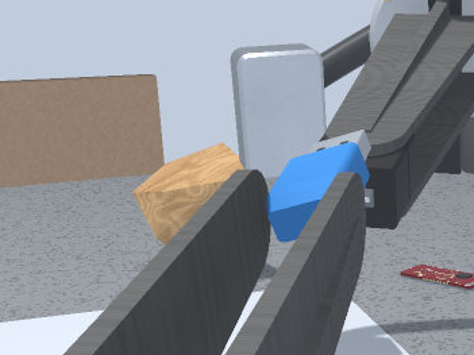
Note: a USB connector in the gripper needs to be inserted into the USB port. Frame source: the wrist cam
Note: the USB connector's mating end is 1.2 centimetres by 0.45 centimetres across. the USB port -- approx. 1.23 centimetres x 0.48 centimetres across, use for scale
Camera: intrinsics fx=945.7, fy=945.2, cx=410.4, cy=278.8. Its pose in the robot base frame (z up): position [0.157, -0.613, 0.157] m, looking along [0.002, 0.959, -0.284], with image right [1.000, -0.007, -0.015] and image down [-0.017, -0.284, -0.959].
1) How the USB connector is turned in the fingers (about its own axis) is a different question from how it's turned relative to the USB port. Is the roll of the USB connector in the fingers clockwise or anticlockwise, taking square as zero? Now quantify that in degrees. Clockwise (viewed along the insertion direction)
Anticlockwise, 17.4°

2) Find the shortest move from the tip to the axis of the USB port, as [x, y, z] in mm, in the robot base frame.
[-3.5, 5.3, -18.3]

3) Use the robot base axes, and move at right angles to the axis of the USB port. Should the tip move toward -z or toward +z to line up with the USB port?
-z

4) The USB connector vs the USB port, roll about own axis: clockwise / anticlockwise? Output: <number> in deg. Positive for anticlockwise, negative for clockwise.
17.4
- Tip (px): x=341, y=145
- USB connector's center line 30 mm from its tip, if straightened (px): x=297, y=207
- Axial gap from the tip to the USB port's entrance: 15 mm
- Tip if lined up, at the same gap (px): x=330, y=225
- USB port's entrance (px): x=348, y=196
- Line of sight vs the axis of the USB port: 29.8°
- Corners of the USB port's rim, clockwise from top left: x=322, y=185, x=373, y=189, x=374, y=207, x=324, y=204

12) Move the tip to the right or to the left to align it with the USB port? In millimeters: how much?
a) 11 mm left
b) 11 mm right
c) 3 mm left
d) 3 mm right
c

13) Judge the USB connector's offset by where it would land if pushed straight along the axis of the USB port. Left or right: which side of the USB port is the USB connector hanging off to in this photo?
right

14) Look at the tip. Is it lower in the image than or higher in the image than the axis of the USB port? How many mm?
Higher, 19 mm

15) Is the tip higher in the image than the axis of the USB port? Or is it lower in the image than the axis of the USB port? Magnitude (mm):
Higher, 19 mm
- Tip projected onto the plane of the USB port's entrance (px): x=360, y=120
